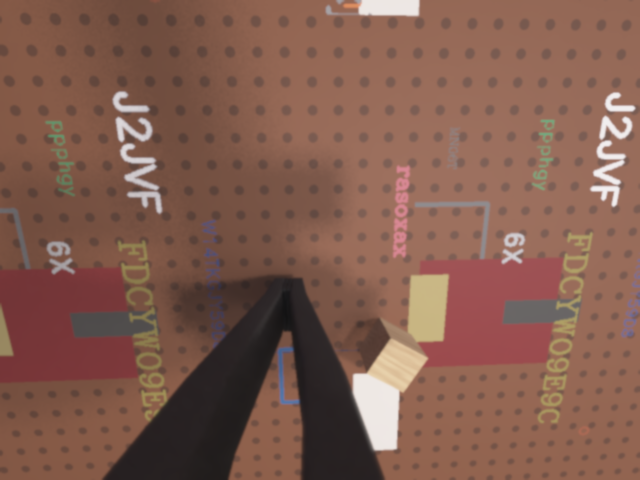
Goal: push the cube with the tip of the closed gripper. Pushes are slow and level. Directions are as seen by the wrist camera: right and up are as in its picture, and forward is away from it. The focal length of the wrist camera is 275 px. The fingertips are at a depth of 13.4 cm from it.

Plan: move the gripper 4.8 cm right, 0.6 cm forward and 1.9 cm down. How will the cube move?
It slides, and turns clockwise by about 25° (seen from above).
